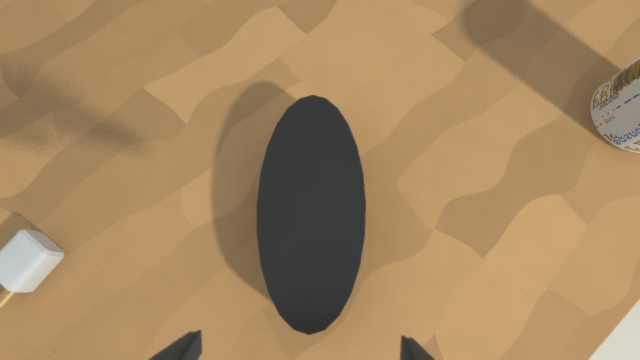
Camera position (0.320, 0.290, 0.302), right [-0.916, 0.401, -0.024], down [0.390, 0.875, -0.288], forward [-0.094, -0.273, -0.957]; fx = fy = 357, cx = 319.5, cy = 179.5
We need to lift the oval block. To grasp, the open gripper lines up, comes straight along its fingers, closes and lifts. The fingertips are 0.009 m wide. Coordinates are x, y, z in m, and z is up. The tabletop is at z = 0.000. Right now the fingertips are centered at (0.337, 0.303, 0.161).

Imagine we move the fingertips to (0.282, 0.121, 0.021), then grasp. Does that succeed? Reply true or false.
false
